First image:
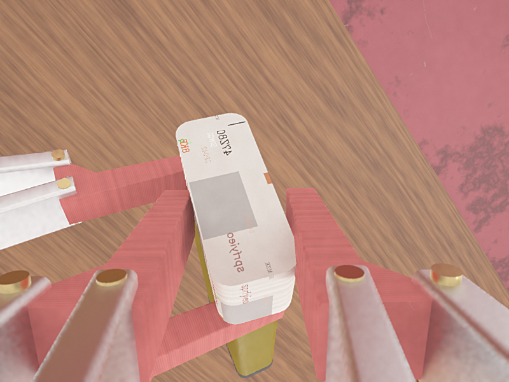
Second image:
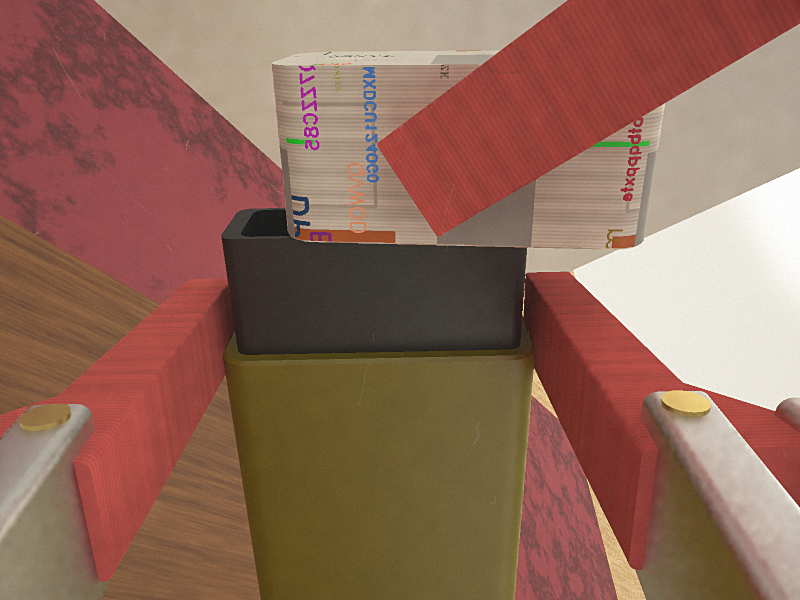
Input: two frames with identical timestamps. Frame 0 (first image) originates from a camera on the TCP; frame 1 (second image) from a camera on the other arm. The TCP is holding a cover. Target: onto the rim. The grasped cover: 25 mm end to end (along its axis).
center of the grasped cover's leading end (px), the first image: (234, 235)
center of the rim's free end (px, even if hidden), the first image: (226, 199)
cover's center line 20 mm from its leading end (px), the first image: (231, 197)
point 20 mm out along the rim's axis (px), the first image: (222, 159)
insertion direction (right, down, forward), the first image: [0.00, 0.60, 0.80]
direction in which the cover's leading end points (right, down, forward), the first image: [0.00, 0.60, 0.80]
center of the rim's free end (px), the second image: (375, 220)
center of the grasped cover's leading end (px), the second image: (461, 223)
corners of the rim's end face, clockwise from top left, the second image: (239, 208), (514, 203), (531, 233), (217, 239)
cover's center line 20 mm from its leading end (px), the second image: (465, 92)
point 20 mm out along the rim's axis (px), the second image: (371, 93)
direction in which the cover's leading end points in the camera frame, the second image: [0.02, 0.90, 0.43]
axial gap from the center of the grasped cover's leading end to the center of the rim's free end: 0.2 mm
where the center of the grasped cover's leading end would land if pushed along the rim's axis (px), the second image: (461, 223)
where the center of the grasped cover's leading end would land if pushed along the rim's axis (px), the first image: (234, 235)
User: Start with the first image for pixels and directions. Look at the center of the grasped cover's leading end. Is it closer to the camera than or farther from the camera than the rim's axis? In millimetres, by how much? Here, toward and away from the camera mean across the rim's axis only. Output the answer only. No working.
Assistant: closer, 14.0 mm
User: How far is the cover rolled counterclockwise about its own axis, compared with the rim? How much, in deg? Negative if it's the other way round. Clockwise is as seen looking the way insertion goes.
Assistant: -7
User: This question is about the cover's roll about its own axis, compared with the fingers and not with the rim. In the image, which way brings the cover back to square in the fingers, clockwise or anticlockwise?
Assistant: clockwise
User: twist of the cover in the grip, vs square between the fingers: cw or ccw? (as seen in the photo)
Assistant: ccw
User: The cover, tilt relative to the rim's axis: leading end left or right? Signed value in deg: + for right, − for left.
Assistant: 0
